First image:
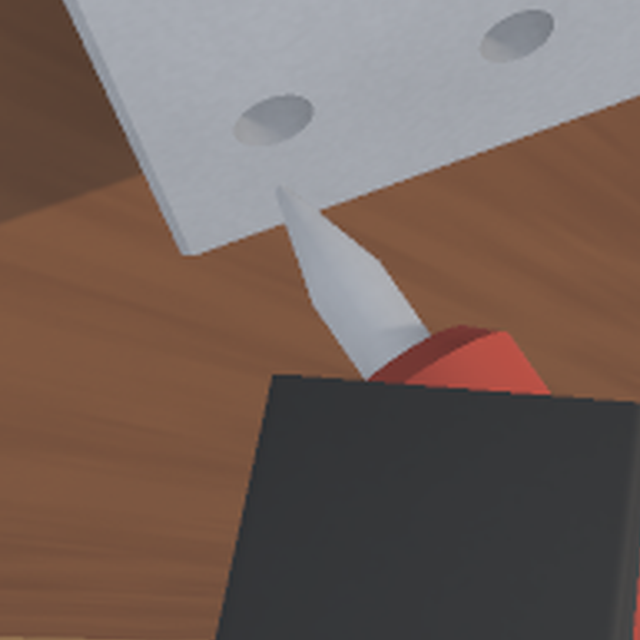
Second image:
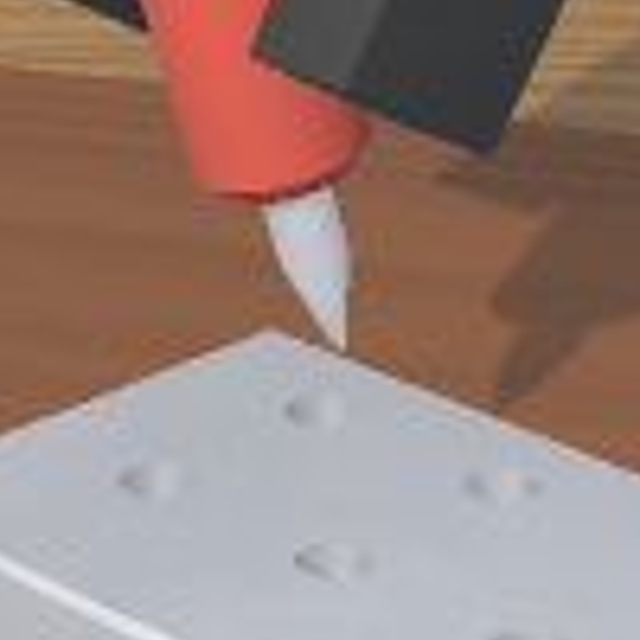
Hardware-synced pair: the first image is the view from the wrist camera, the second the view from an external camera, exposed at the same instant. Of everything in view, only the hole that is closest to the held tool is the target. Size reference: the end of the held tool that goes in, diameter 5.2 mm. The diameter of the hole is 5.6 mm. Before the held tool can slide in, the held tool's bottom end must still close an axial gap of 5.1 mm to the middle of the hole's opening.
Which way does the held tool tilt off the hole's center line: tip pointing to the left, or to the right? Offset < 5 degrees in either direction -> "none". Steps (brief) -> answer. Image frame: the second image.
Tip at [341, 347]
20 mm back along its center line: [271, 111]
If it were straight, that would be at [342, 99]
The difference has a component of 71.0 px to the left
At about 13.55 px/mm, that's 71.0 / 13.55 = 5.2 mm
Its tail end leans asin(5.2 / 20) = 15° that way, so its tip points to the right
Answer: right
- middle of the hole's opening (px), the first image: [274, 121]
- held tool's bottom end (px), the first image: [279, 187]
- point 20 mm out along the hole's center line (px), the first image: [384, 376]
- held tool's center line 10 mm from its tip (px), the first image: [365, 310]
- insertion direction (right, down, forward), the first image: [-0.41, -0.88, 0.24]
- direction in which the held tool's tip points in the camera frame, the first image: [-0.57, -0.82, 0.04]
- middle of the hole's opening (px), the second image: [322, 412]
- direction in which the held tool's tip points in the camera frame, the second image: [0.31, 0.91, 0.27]
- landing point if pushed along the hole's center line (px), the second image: [340, 408]
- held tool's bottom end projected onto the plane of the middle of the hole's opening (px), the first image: [252, 124]
